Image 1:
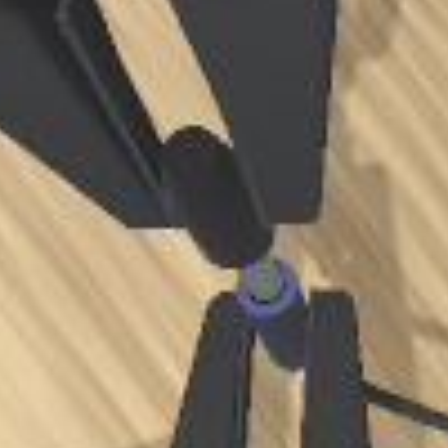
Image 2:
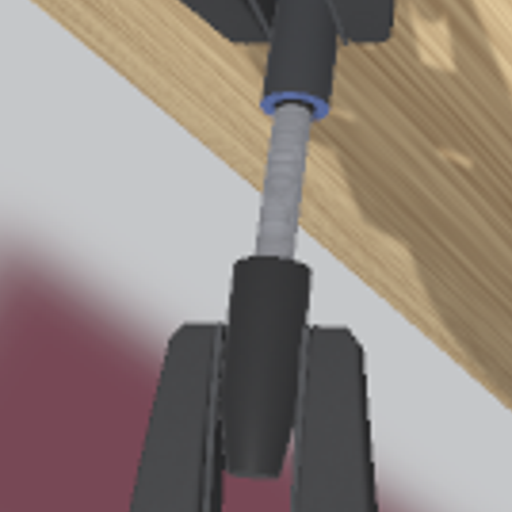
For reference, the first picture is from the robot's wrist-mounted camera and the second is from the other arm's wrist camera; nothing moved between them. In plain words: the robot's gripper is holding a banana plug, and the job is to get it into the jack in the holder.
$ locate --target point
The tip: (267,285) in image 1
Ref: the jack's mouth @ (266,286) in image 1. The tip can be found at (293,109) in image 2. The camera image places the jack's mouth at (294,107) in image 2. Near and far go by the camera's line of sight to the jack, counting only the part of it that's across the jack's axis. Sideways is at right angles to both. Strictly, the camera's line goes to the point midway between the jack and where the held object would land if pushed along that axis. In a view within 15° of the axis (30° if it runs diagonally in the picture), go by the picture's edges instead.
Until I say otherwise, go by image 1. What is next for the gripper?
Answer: Swing the banana plug's rear end 2.6° further from the camera, pivoting on its tip. Then slide it straight in.
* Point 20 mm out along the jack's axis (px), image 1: (233,218)
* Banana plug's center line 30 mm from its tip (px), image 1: (211,189)
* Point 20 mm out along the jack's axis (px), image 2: (273,289)
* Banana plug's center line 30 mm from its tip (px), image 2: (260,387)
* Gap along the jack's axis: 0.2 mm
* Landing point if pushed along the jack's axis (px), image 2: (293,107)
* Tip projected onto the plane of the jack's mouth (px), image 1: (267,286)
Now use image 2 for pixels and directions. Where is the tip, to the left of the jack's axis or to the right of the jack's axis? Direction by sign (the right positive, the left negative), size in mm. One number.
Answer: -0.1
